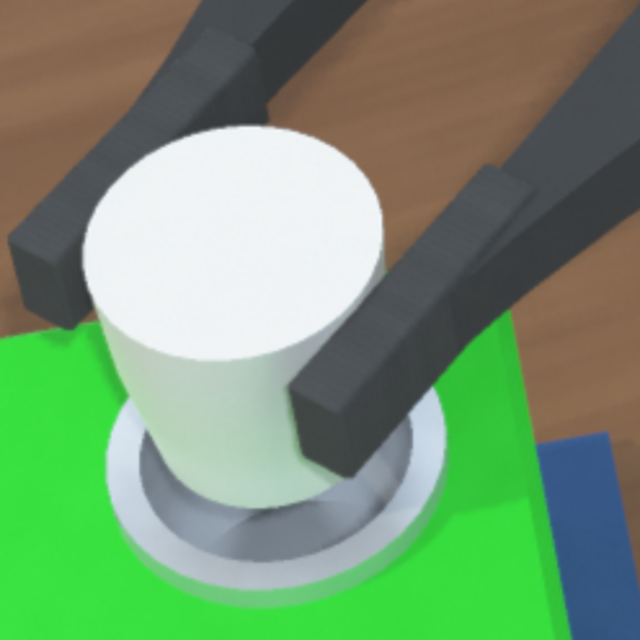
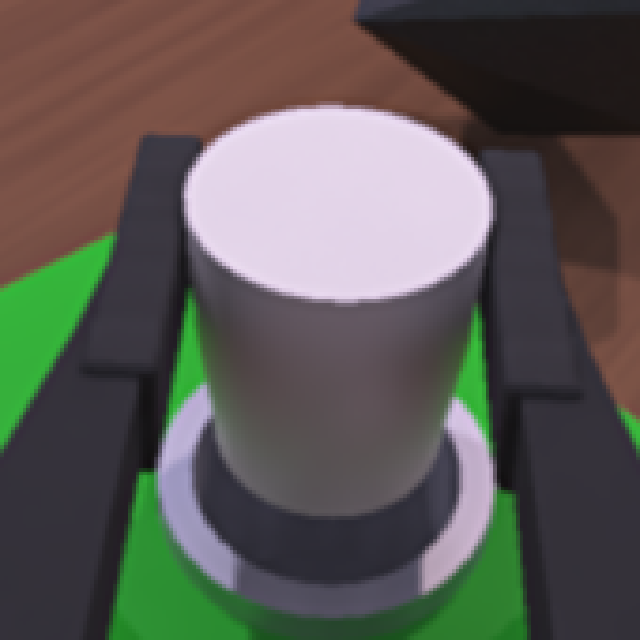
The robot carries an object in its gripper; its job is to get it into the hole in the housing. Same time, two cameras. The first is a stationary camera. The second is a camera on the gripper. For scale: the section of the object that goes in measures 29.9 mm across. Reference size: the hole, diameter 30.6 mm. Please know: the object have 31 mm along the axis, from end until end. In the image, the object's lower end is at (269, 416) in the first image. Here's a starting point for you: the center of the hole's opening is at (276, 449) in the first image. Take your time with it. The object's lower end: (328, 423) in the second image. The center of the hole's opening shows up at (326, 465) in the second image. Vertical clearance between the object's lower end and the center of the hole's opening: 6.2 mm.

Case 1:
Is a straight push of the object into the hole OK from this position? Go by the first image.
Yes. It's lined up and straight, so push it straight in.
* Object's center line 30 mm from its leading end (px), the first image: (234, 247)
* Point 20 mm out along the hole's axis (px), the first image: (254, 340)
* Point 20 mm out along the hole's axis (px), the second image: (332, 326)
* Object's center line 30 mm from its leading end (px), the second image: (337, 203)
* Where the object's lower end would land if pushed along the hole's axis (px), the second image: (326, 465)
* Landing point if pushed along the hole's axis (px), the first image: (276, 449)
